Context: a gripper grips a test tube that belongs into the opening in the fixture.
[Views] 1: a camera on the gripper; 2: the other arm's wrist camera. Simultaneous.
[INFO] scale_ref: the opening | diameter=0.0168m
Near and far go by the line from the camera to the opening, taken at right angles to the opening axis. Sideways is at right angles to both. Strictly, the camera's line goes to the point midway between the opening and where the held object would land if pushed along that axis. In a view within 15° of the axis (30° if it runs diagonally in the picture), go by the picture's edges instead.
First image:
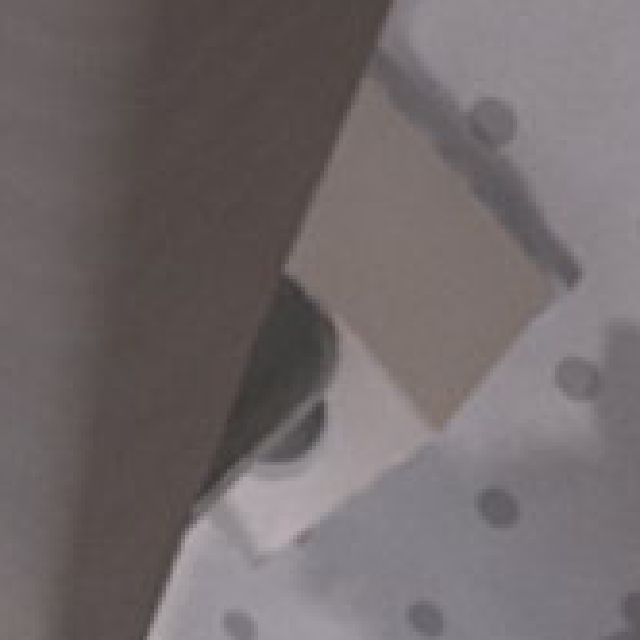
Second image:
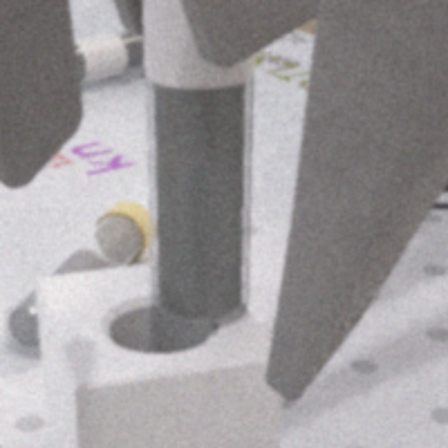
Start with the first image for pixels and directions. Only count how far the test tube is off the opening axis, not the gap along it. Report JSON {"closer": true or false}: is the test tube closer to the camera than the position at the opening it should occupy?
{"closer": true}
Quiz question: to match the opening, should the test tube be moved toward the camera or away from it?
Away from it
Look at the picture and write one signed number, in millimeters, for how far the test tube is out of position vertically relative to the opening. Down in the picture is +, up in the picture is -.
-3.4 mm
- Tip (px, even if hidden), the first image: (270, 338)
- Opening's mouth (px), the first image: (249, 400)
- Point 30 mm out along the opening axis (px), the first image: (99, 541)
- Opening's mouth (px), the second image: (159, 322)
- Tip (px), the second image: (200, 305)
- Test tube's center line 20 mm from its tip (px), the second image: (199, 194)
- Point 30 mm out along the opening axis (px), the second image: (156, 148)
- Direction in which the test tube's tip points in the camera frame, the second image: [0.02, 0.88, 0.47]
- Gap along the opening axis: 0.2 mm
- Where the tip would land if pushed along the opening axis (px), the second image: (200, 306)
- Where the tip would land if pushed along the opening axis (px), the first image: (270, 337)
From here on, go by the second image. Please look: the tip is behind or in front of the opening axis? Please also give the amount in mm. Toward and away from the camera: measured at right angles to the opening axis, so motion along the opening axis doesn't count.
5.4 mm behind
